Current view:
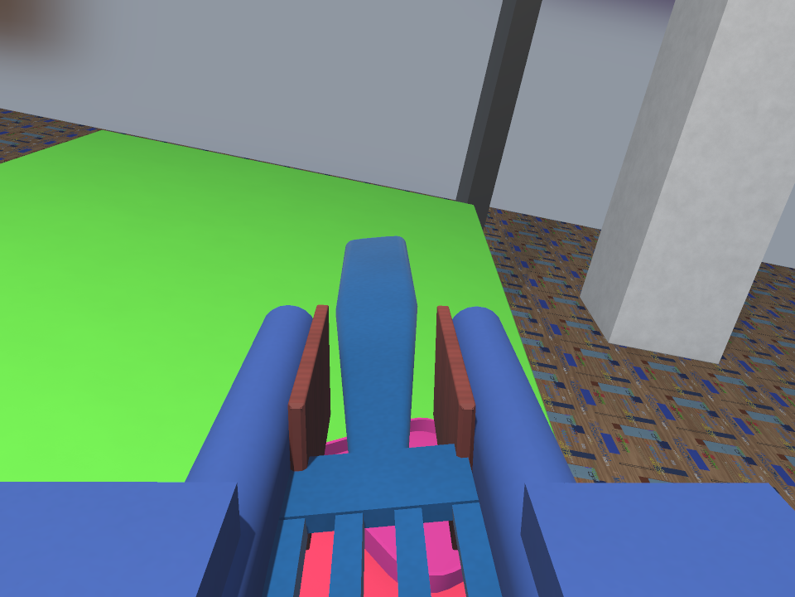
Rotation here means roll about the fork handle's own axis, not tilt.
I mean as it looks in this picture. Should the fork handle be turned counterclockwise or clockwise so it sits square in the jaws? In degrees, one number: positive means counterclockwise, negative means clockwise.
-5
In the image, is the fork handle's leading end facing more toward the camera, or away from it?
Away
